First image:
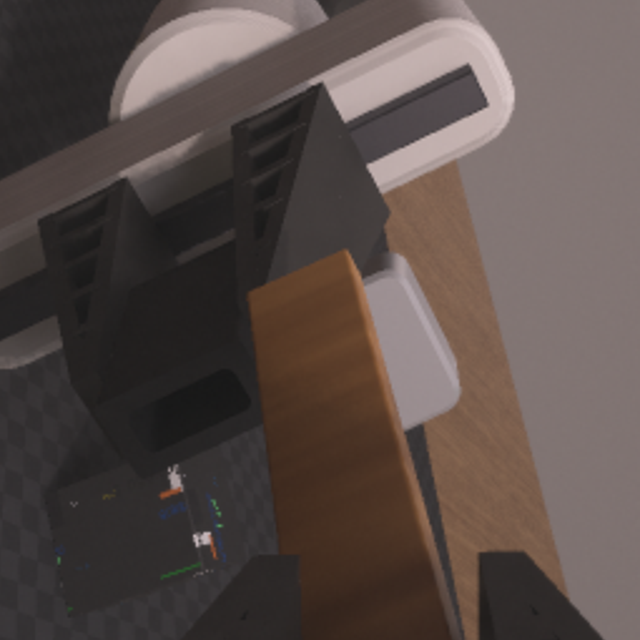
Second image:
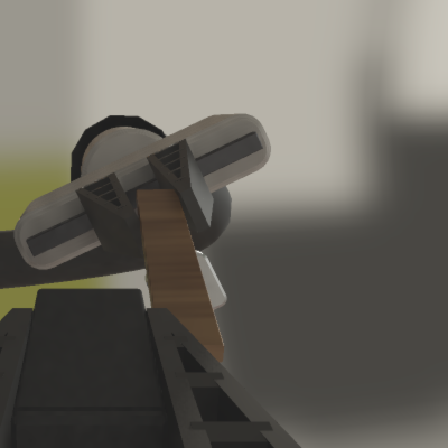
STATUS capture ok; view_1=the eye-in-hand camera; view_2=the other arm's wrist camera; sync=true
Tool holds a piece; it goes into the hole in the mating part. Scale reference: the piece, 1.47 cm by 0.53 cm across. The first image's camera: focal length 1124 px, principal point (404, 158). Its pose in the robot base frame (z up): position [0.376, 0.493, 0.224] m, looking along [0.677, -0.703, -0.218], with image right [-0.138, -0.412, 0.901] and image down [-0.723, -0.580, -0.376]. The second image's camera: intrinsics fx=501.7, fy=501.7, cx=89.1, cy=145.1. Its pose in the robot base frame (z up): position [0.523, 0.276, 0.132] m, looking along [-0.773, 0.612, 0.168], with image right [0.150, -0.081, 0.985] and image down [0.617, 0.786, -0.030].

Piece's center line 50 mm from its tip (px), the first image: (364, 585)
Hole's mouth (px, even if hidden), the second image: (89, 316)
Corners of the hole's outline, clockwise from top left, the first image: (122, 416), (230, 365), (255, 406), (149, 455)
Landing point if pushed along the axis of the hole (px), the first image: (304, 279)
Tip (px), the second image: (191, 354)
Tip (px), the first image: (304, 285)
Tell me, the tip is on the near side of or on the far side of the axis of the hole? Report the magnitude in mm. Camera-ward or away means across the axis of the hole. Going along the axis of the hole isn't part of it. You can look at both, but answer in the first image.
Near side, 21 mm
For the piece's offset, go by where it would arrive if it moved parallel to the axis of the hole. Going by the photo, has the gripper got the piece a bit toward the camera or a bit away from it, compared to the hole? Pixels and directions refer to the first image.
A bit toward the camera, 21 mm.
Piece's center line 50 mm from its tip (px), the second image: (164, 231)
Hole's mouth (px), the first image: (189, 411)
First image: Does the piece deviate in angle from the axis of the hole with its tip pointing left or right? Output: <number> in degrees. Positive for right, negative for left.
-7
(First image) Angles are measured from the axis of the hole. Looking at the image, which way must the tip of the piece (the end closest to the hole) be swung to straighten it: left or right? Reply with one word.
right
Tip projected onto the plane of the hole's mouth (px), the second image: (192, 358)
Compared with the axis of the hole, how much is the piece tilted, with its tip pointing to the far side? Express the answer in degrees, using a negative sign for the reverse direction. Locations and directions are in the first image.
-9
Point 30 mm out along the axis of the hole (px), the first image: (168, 551)
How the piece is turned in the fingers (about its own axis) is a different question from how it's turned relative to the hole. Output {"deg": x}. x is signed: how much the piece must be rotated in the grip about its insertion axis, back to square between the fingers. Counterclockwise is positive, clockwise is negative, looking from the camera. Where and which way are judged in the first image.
{"deg": -22}
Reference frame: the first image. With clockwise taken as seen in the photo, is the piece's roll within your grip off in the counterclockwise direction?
Yes
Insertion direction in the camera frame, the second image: [0.00, 0.21, -0.98]
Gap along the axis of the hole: 2 mm
